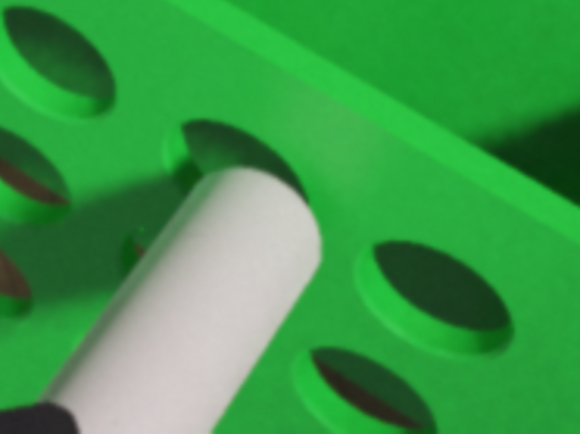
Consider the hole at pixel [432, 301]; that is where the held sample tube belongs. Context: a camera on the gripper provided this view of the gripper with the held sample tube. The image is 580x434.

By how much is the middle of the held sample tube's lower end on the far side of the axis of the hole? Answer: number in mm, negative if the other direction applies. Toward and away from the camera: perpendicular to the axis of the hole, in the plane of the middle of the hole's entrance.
-0.2

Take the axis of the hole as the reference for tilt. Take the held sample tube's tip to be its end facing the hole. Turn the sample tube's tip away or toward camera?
toward
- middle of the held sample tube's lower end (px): (260, 219)
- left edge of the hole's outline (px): (361, 259)
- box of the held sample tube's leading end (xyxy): [204, 167, 319, 270]
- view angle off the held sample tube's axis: 49 degrees
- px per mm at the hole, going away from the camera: 8.3
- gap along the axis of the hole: 1.7 mm
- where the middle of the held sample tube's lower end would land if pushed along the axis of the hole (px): (270, 203)
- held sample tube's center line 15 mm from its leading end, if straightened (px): (168, 376)
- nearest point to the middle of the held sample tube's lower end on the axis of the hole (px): (423, 318)
